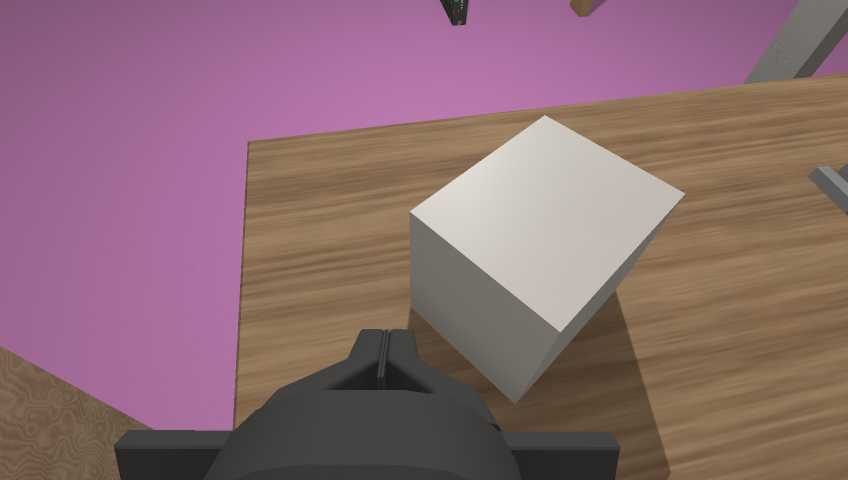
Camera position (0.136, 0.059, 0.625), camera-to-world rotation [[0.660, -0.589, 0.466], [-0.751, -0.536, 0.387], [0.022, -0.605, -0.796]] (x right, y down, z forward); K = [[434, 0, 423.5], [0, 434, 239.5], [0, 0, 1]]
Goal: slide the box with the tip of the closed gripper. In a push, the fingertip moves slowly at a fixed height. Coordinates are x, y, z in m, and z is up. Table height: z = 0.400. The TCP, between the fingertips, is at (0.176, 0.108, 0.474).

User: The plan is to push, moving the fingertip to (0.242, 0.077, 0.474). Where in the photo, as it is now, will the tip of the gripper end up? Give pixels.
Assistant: (555, 288)

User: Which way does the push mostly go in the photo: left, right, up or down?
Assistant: right

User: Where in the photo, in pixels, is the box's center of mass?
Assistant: (530, 257)

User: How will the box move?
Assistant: It slides, and turns counterclockwise by about 20° (seen from above).

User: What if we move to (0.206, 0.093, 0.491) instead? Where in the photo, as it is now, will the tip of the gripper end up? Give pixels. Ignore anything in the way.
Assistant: (474, 301)

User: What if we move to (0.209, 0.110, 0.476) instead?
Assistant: (441, 290)
